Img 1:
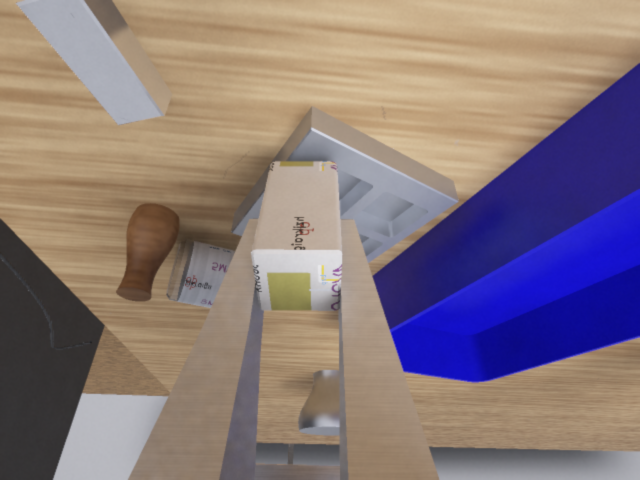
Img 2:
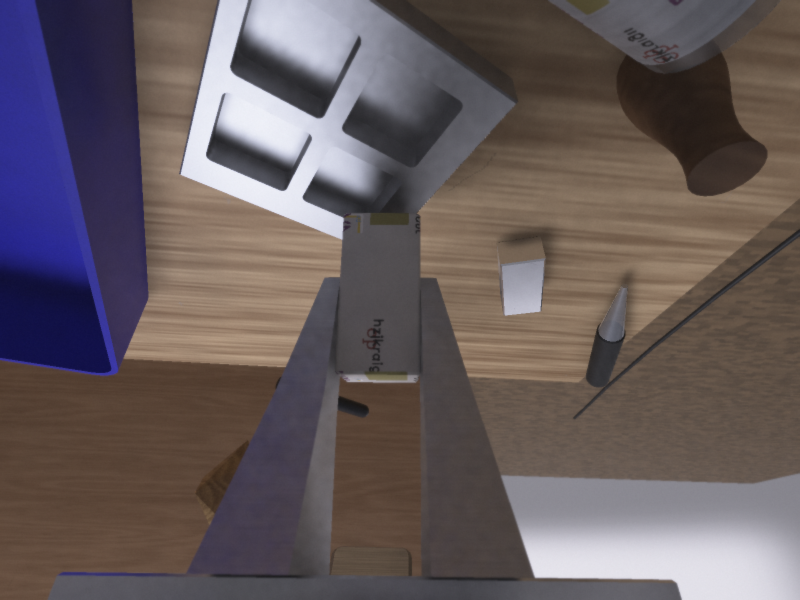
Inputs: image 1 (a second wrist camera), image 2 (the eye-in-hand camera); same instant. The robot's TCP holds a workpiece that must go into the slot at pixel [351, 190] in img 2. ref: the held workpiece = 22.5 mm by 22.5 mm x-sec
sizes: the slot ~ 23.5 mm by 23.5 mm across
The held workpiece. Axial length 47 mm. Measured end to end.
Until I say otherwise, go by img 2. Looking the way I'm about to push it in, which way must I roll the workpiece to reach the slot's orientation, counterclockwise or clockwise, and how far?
Clockwise, 32°.
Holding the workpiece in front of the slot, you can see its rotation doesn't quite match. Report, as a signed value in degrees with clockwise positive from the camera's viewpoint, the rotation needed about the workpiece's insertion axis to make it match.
+32 degrees
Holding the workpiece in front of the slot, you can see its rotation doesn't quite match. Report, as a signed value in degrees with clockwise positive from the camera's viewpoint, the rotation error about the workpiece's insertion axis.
-32 degrees
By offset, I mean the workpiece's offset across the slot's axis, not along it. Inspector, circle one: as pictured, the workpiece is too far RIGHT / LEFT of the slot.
Right
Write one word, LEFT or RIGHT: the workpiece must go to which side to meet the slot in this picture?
LEFT
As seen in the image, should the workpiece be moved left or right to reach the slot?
Left
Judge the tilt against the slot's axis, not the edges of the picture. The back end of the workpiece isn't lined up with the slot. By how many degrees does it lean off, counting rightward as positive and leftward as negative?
+2°
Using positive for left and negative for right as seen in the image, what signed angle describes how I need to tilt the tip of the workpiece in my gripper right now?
-2°
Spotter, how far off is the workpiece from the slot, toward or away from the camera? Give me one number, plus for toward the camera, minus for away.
-8 mm
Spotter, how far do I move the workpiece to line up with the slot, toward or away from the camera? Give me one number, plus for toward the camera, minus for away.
+8 mm
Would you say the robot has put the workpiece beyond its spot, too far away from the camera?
Yes
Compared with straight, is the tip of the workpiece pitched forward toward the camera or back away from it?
The tip is pitched forward toward the camera.
